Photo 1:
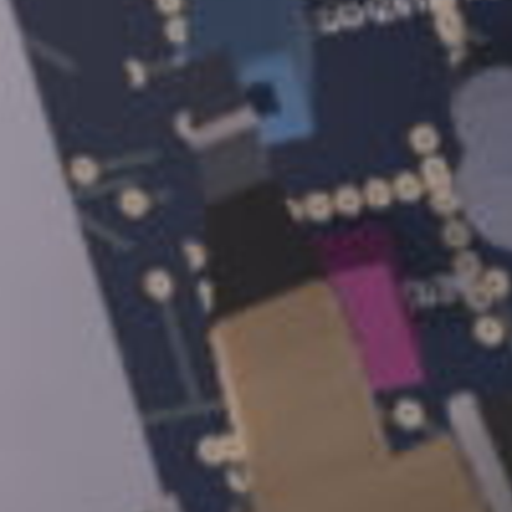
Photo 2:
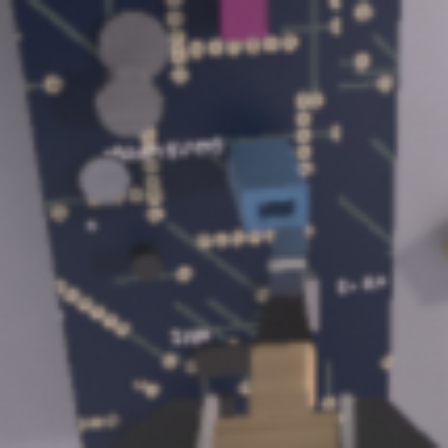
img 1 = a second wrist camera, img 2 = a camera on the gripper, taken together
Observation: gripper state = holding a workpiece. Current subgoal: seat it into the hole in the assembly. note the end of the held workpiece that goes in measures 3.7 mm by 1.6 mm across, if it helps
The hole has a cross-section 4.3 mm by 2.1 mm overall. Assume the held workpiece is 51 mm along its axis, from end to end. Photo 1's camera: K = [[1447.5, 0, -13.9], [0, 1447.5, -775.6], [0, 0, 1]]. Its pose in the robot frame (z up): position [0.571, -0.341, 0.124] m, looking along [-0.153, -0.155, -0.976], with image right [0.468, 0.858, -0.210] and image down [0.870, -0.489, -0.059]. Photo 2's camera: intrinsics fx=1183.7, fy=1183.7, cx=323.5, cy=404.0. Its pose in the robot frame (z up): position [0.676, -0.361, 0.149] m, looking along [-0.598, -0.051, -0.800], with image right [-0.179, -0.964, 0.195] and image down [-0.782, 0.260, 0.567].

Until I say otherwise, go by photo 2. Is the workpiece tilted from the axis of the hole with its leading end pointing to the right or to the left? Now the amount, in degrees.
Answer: Right, 11 degrees
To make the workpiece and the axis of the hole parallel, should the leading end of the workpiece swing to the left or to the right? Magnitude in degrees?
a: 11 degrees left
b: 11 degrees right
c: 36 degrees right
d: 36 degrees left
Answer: a
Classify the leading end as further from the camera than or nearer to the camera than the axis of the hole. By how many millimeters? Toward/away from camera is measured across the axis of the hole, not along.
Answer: Further, 3 mm
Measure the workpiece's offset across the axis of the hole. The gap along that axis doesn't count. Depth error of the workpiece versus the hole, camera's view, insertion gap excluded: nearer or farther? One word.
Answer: farther
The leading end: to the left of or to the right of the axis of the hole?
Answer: Right
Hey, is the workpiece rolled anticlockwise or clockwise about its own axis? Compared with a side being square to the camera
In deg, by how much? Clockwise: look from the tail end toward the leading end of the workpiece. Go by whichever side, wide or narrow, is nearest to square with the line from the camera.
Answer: Can't tell exactly from this view: somewhere between 14 degrees clockwise and 19 degrees anticlockwise. A closer look or another angle would help.
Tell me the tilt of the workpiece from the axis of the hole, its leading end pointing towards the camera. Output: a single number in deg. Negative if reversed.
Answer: -3
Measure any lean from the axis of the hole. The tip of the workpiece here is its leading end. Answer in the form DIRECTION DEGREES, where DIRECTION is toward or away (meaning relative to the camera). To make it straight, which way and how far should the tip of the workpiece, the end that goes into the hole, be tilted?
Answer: toward 3
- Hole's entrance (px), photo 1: [244, 103]
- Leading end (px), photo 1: [207, 68]
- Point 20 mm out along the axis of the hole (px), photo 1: [230, 315]
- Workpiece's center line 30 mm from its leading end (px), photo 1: [295, 384]
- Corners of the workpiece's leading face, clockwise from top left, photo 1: [175, 67], [229, 45], [239, 69], [185, 92]
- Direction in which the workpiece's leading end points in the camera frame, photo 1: [0.02, 0.12, 0.99]
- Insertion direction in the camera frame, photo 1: [0.21, 0.06, 0.98]
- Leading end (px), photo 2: [290, 231]
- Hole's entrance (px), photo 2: [276, 209]
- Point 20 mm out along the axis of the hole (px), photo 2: [308, 295]
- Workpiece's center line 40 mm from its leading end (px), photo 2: [279, 440]
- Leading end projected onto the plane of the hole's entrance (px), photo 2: [289, 230]
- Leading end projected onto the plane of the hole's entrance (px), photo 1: [207, 64]
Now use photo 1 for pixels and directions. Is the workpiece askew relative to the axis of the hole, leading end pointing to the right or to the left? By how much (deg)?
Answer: Left, 10 degrees
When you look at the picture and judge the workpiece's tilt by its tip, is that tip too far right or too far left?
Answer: The tip is too far left.
